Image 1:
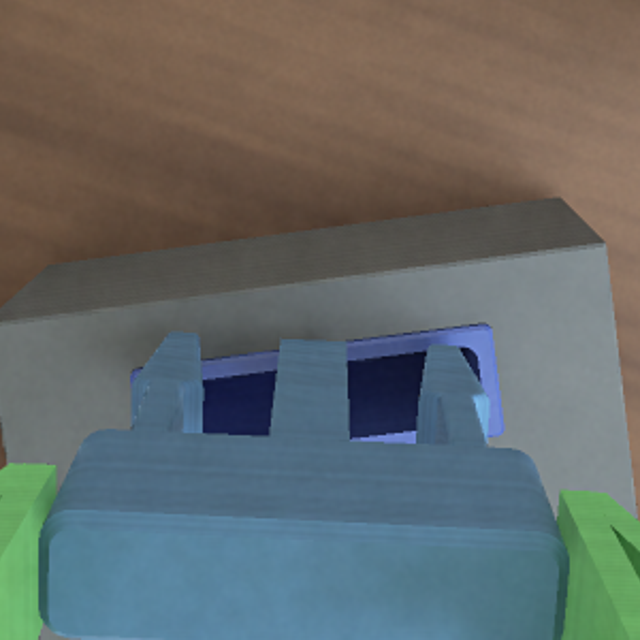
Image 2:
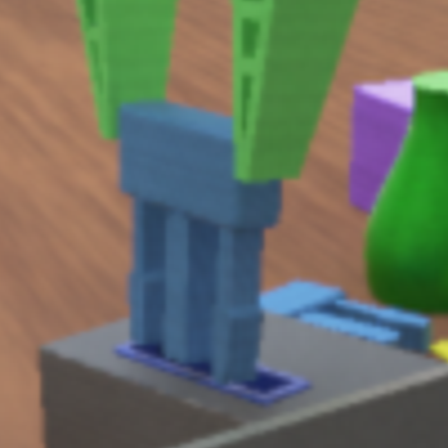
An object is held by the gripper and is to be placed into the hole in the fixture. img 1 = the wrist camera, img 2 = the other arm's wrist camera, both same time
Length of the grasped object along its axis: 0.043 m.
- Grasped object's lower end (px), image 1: (312, 371)
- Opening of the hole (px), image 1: (316, 404)
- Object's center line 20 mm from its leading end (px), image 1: (308, 453)
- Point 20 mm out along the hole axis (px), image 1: (310, 477)
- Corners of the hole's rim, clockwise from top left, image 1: (148, 386), (476, 344), (486, 422), (160, 463)
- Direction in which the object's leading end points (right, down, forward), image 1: [0.00, -0.18, 0.98]
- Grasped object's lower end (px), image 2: (191, 359)
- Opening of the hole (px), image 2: (209, 364)
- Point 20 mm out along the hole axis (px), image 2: (208, 258)
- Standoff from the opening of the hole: 0.21 cm
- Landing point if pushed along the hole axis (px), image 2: (191, 370)
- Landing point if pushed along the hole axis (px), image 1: (312, 365)
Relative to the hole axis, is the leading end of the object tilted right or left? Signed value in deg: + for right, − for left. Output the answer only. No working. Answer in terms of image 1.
-1
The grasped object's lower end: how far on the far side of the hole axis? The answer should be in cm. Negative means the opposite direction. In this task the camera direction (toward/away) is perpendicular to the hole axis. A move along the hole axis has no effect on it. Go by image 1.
-0.44
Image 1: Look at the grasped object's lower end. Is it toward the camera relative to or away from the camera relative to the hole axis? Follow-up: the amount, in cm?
0.44 cm toward
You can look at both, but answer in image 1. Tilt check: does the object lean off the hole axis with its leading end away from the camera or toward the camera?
Toward
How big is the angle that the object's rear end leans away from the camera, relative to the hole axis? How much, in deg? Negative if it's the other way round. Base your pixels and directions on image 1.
4
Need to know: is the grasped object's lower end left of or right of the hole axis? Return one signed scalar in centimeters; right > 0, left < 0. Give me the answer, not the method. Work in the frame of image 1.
-0.09
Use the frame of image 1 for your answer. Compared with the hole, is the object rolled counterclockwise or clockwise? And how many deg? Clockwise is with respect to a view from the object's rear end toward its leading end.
11 degrees clockwise
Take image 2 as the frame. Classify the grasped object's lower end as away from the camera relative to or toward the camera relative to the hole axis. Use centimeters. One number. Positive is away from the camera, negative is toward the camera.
-0.30
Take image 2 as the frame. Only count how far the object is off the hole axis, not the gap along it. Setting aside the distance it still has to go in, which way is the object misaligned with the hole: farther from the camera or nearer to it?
Nearer
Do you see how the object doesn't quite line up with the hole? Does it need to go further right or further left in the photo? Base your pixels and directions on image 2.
It needs to go further right.
